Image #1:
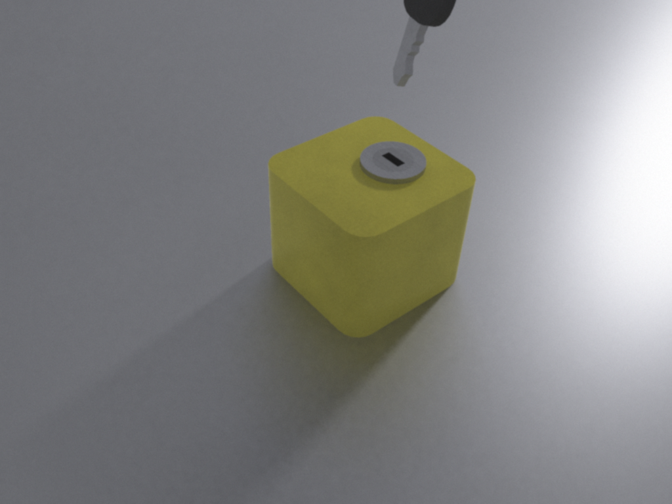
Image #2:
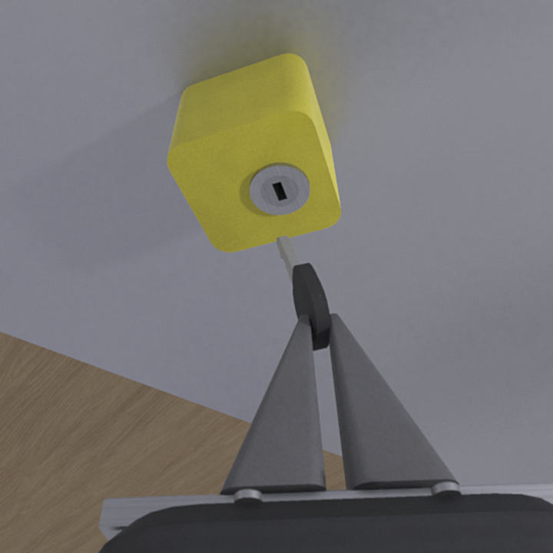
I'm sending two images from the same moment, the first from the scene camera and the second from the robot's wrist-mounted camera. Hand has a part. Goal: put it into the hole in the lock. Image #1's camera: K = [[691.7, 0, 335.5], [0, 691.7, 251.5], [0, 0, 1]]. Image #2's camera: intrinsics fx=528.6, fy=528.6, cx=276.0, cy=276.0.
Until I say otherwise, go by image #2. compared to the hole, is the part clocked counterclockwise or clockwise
clockwise

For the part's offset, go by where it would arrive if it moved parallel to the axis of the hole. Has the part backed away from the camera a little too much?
No

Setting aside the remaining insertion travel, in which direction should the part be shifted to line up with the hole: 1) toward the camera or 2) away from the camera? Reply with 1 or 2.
2

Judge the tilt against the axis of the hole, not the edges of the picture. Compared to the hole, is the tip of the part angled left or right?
Left.

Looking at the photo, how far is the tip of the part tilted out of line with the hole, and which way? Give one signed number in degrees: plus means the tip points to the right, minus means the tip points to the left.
-14.5°

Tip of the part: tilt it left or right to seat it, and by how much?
Right by 14.5°

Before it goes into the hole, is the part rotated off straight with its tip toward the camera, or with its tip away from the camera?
It's rotated with its tip away from the camera.

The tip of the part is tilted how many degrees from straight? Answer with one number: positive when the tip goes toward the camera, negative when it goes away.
-1.8°
